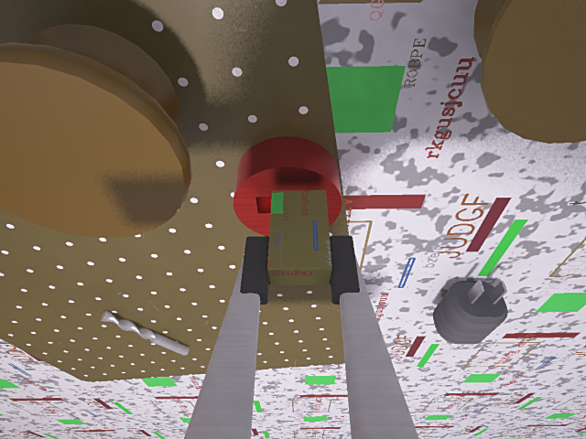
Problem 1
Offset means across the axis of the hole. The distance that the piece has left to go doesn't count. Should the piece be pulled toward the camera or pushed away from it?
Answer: pushed

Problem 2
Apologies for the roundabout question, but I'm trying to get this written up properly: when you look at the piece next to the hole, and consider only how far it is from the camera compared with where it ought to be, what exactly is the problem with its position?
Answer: It's too close to the camera

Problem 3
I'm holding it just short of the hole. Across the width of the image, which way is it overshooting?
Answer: To the right.

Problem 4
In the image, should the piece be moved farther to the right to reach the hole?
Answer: No

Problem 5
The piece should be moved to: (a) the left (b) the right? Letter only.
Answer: a

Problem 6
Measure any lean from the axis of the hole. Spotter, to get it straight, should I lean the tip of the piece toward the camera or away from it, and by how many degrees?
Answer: Toward the camera, 5°

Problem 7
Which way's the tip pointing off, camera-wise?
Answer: Away from the camera.
